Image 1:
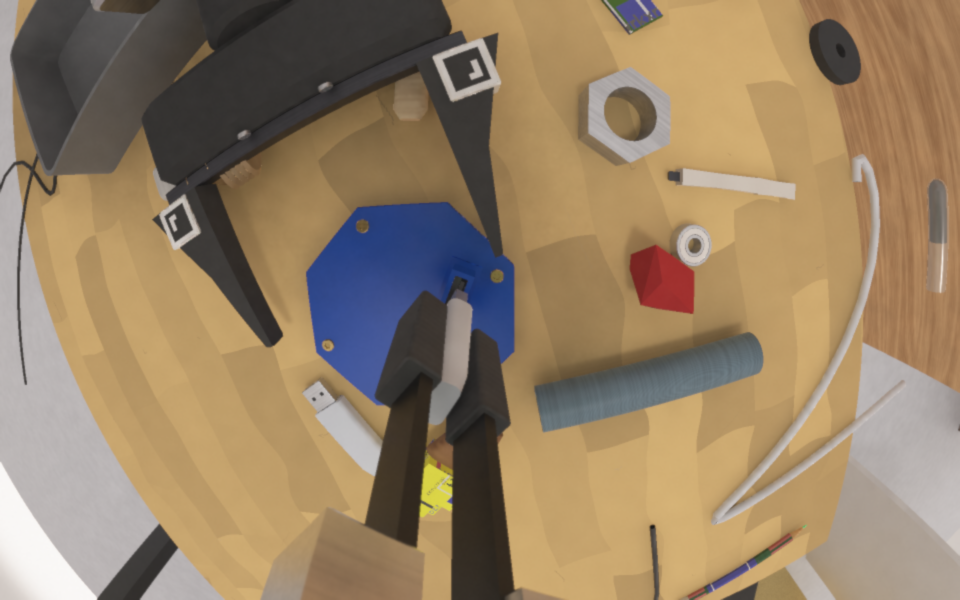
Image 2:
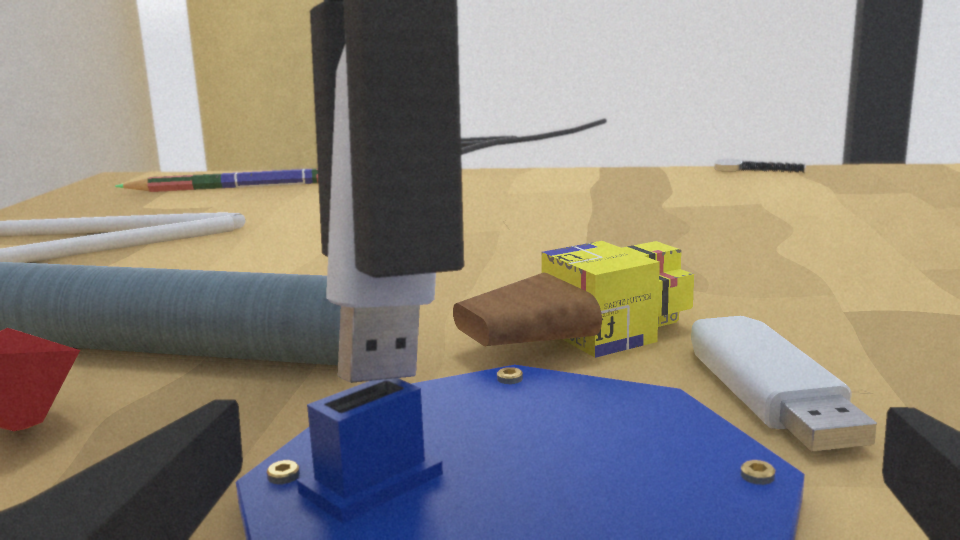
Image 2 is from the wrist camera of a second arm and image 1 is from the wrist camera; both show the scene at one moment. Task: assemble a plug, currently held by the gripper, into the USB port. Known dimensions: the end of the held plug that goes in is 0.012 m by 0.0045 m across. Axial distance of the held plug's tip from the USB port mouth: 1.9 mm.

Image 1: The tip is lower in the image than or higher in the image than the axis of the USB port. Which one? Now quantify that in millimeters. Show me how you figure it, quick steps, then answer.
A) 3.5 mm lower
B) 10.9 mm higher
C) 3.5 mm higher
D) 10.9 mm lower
Tip at (454, 304), USB port at (455, 293)
Gap along the axis ≈ 1.9 mm
Pushed straight in, it lands at (455, 303)
Its miss has a component of 9.5 px down in the image
Scale that way ≈ 2.75 px/mm
Offset = 9.5 / 2.75 = 3.5 mm
Answer: A

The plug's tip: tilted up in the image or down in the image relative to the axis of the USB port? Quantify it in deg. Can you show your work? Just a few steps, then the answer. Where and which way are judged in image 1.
Tip at (454, 304)
50 mm back along its center line: (439, 396)
If it were straight, that would be at (438, 359)
The difference has a component of 39.2 px down in the image
At about 3.79 px/mm, that's 39.2 / 3.79 = 10.3 mm
Its back end leans asin(10.3 / 50) = 12° that way, so its tip points up in the image
Answer: 12° up

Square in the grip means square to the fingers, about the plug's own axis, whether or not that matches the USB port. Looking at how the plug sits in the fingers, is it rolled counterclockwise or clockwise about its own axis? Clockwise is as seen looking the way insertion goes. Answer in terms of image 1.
Counterclockwise

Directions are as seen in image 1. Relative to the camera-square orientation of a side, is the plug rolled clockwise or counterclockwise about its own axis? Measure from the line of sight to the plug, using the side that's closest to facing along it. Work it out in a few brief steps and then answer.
Across its tip, its midline runs from (448, 302) to (460, 307)
Square to the camera, that would run from (448, 303) to (461, 305)
So it's rolled about 18° clockwise
Answer: Clockwise

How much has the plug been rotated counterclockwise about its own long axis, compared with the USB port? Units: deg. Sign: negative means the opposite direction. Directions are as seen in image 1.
-7

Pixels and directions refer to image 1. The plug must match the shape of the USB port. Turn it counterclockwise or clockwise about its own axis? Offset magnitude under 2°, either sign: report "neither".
Counterclockwise
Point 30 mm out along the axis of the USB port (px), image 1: (448, 318)
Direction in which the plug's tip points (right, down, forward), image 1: [0.02, -0.44, 0.90]
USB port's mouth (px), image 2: (364, 396)
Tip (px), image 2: (377, 376)
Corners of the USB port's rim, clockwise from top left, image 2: (322, 404), (386, 379), (405, 388), (340, 413)
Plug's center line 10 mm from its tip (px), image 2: (380, 314)
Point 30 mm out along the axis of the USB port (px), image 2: (350, 209)
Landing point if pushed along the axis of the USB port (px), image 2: (378, 387)
